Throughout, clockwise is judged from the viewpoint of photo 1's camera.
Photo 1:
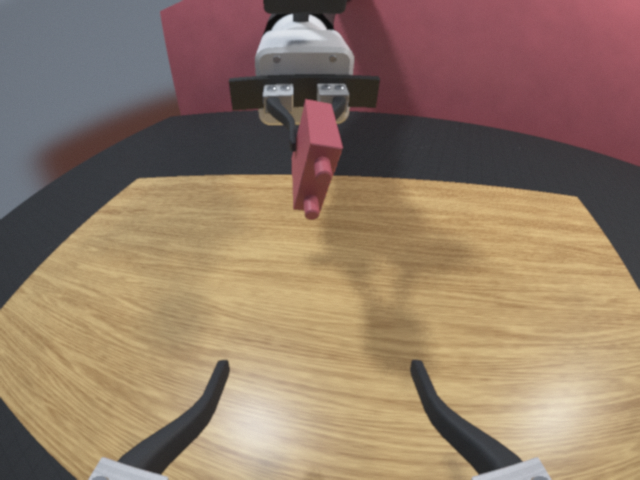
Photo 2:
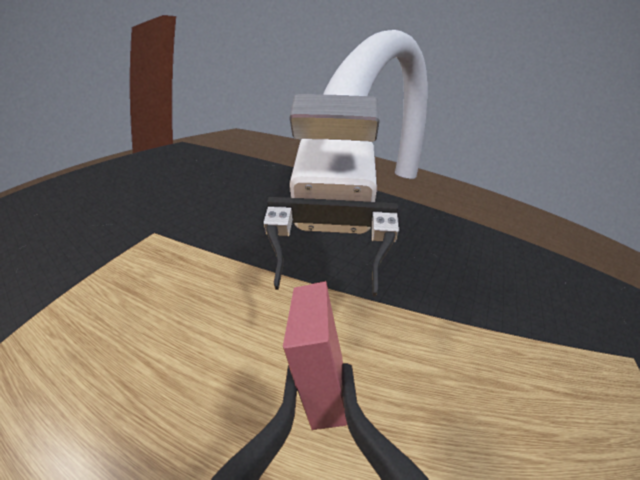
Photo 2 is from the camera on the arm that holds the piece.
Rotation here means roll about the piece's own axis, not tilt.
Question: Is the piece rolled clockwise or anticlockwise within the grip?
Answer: Clockwise
